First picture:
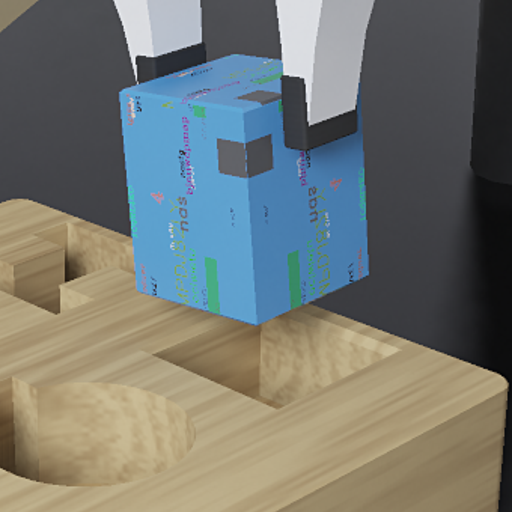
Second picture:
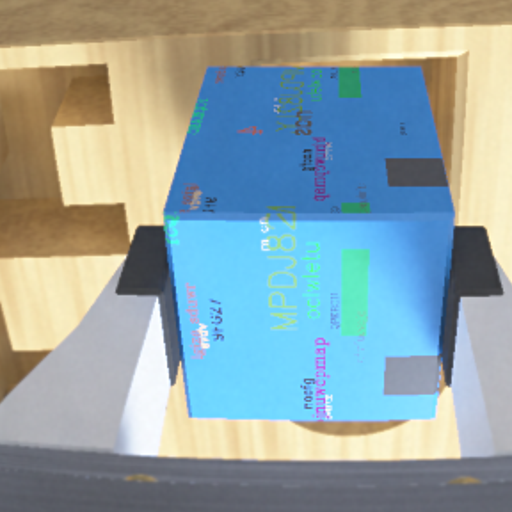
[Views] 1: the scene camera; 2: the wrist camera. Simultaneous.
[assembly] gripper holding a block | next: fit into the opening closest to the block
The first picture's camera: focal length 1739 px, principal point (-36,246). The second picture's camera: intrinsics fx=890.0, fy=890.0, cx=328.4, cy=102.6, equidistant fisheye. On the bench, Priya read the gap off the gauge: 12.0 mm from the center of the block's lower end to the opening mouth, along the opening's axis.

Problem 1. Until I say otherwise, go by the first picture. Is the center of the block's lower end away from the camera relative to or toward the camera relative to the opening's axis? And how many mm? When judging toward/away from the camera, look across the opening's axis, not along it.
Away, 11.3 mm
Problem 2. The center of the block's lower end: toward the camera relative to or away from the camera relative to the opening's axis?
Away
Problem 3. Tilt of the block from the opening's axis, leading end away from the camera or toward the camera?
Toward
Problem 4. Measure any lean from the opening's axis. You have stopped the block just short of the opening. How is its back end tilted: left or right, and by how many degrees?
Left, 4.7°
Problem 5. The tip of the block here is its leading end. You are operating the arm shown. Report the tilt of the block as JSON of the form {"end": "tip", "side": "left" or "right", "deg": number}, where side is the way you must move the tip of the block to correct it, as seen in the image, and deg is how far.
{"end": "tip", "side": "left", "deg": 4.7}
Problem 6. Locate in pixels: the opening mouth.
(268,349)
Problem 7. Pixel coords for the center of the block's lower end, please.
(251,285)
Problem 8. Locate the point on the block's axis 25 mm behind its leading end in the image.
(245,190)
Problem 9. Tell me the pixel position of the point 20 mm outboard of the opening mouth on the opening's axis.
(270,274)
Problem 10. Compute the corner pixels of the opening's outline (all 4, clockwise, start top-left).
(149,348), (261,300), (389,349), (276,403)
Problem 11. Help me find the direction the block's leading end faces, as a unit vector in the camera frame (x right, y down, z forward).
[0.11, 0.94, 0.31]
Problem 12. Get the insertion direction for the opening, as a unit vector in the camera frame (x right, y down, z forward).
[0.04, 0.93, 0.37]
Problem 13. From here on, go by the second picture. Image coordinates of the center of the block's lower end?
(314,158)
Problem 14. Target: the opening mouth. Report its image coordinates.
(360,152)
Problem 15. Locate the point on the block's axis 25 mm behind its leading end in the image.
(312,227)
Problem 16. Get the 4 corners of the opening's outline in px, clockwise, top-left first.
(260,68), (459,59), (449,227), (268,238)
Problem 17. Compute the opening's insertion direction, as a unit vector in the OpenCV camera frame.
[-0.09, -0.41, 0.91]
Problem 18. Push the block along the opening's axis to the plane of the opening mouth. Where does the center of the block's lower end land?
(310,132)
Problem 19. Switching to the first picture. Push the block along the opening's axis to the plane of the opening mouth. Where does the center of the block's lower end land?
(250,329)
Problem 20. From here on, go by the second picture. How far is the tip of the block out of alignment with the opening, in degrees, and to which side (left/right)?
5.5 degrees, right
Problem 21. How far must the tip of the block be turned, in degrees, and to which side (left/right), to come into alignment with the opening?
5.5 degrees, left
